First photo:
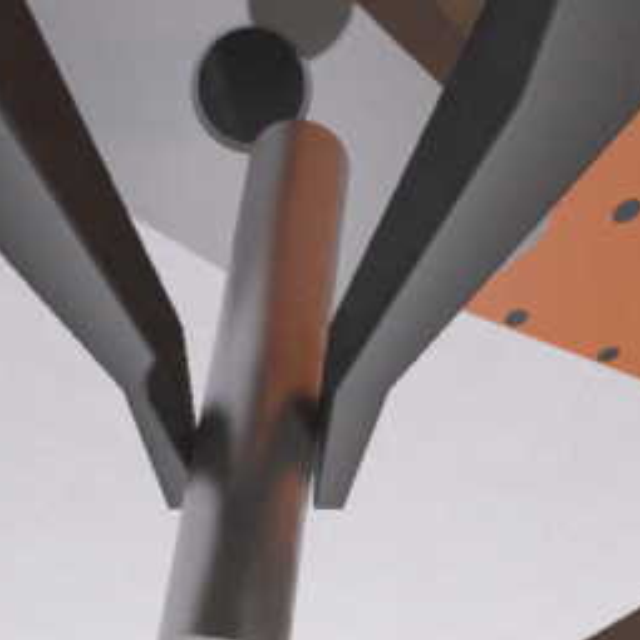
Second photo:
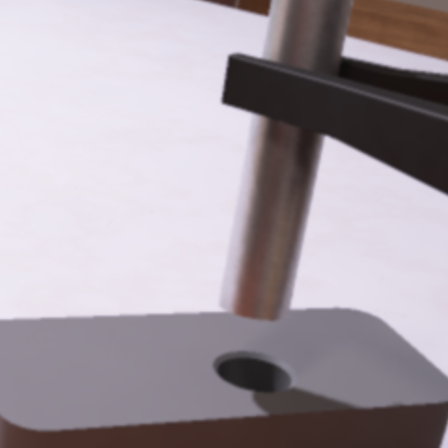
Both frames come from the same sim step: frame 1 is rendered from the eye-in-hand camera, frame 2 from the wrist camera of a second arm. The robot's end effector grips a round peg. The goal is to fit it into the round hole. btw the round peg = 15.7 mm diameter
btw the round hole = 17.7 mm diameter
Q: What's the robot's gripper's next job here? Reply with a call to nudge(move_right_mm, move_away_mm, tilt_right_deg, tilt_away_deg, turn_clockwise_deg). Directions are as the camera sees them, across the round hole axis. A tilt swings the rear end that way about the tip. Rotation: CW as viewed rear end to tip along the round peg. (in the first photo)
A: nudge(-7.3, -0.3, 8, -3, 0)
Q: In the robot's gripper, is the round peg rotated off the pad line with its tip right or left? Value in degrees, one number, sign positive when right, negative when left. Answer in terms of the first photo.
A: 8
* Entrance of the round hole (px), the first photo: x=251, y=93
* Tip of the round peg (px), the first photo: x=298, y=170
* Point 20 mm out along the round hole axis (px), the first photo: x=251, y=177
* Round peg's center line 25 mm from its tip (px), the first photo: x=278, y=300
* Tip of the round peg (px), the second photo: x=253, y=309
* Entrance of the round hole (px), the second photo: x=255, y=371
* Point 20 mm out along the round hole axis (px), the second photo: x=270, y=293
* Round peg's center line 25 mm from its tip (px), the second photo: x=274, y=196
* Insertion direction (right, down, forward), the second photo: [-0.11, 0.86, 0.49]
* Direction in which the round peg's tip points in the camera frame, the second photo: [-0.14, 0.92, 0.36]
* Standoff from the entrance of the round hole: 18 mm
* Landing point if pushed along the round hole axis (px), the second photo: x=239, y=381
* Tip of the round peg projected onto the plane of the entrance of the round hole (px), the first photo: x=296, y=93
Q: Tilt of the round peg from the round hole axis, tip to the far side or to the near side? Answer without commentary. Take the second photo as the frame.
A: Near side
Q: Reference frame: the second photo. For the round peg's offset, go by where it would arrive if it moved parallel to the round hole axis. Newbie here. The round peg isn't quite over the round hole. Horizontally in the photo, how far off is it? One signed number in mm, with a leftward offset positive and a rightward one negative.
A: +3 mm
